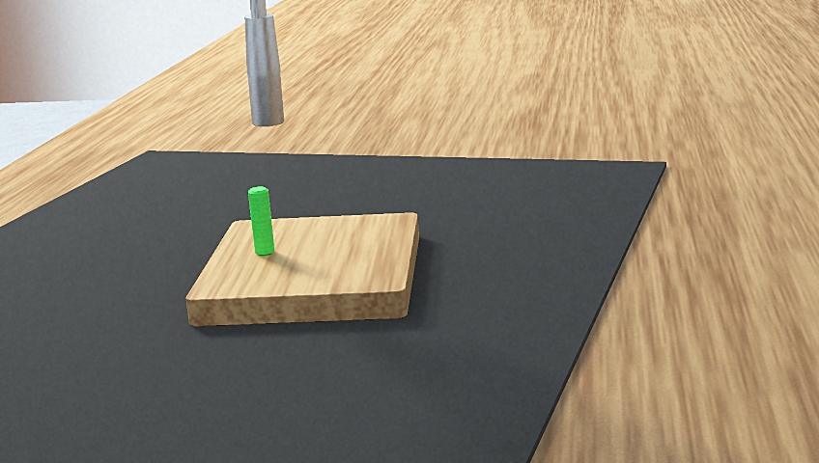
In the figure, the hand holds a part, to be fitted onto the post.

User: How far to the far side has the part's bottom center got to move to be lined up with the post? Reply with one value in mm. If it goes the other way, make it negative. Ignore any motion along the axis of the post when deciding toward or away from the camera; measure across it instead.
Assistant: 3
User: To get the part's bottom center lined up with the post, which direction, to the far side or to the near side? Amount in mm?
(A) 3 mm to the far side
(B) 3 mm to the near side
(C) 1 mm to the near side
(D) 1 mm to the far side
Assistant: A
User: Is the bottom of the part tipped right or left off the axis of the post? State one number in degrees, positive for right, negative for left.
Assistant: -1
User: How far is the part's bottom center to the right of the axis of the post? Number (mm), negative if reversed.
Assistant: 6
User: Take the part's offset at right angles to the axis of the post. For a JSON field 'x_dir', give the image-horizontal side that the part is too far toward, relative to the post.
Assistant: right
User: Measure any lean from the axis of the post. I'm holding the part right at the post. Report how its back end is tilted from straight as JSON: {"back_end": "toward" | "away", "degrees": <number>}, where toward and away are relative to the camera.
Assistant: {"back_end": "toward", "degrees": 3}
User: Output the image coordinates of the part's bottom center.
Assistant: (268, 122)
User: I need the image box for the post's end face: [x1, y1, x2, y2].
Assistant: [250, 186, 265, 191]
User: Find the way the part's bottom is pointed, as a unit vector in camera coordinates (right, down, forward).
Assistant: [0.04, 0.93, 0.37]
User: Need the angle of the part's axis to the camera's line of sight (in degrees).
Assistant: 74
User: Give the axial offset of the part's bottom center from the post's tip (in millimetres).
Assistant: 26
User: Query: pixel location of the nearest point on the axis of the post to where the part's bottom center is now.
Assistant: (250, 122)
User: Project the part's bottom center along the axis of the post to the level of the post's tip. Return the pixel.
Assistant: (275, 189)
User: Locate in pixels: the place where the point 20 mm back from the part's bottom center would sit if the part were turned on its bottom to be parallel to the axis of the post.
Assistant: (262, 68)
